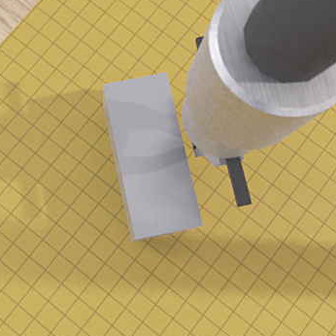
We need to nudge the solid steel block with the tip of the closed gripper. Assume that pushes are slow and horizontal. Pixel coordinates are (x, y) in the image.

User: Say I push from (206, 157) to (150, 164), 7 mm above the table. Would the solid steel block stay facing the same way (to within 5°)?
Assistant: Yes
